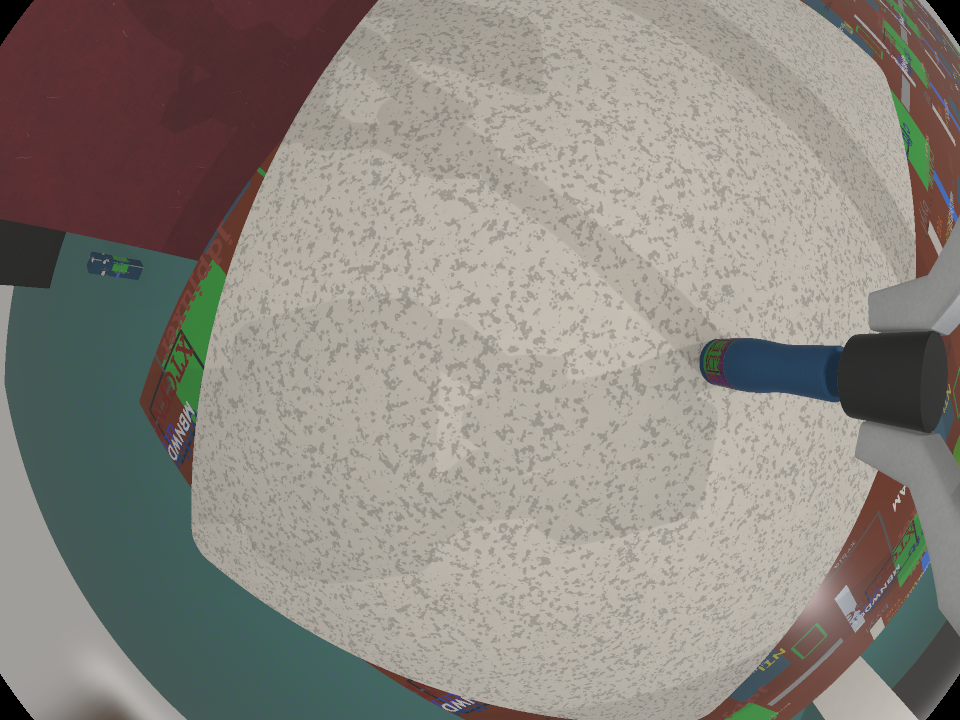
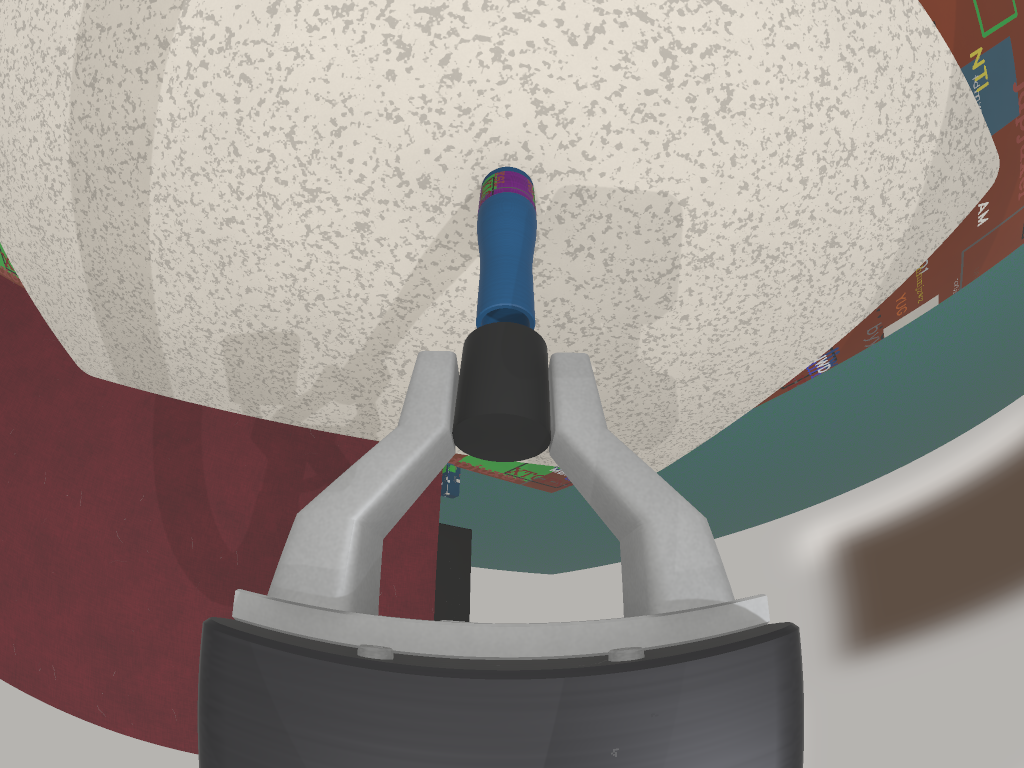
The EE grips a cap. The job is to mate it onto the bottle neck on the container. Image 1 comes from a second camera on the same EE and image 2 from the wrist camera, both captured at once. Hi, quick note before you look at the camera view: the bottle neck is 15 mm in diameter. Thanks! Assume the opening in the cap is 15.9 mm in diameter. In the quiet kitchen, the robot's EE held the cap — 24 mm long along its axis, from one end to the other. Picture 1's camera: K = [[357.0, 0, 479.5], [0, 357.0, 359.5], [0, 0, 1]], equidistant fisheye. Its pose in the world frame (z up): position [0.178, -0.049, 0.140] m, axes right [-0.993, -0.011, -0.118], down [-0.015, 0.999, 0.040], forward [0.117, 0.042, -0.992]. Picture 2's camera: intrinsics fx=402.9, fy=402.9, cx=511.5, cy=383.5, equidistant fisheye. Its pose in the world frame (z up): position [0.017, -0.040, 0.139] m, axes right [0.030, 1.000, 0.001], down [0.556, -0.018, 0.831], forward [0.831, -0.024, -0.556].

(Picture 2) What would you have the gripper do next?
Tilt the cap's tail end 3 degrees away from the camera, pivoting on its leading end. Move the cap 1 mm towards the camera. Then guide it straight on.
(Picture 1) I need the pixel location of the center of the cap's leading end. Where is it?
(857, 376)
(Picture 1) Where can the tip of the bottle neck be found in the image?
(838, 374)
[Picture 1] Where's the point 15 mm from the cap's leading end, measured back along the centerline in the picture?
(903, 379)
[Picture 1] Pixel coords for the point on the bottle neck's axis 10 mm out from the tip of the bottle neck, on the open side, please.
(864, 377)
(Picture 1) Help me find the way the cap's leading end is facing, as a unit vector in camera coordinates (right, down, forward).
[0.06, -0.02, 1.00]
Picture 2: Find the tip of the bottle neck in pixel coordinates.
(505, 325)
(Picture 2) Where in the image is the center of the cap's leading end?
(505, 351)
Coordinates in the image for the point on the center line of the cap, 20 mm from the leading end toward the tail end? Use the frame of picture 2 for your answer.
(502, 422)
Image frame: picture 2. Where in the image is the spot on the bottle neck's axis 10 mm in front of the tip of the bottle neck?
(505, 356)
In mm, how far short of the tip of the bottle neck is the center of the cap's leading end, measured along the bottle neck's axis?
8 mm
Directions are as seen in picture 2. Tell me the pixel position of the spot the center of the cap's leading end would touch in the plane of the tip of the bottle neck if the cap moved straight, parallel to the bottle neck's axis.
(505, 327)
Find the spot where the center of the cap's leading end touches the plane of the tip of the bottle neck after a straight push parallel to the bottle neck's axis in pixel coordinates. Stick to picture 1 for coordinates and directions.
(837, 374)
